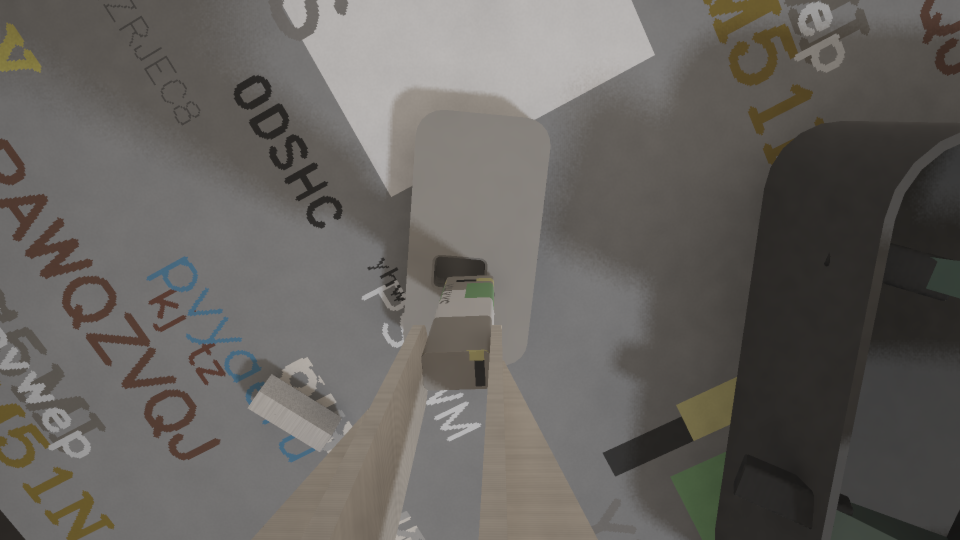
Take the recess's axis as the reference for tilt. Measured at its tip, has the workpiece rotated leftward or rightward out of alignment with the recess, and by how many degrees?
Rightward, 2°
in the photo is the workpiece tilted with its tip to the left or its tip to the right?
right
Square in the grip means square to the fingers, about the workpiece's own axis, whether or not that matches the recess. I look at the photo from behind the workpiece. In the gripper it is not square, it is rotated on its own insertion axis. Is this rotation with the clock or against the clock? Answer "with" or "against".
against
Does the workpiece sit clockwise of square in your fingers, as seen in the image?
No
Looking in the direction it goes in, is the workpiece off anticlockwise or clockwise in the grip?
anticlockwise
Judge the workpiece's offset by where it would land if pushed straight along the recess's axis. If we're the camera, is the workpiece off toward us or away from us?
away from us
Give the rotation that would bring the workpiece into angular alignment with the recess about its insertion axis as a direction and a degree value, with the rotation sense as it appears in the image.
clockwise 8 deg
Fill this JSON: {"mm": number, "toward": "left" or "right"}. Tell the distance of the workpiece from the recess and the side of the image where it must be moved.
{"mm": 4.0, "toward": "left"}
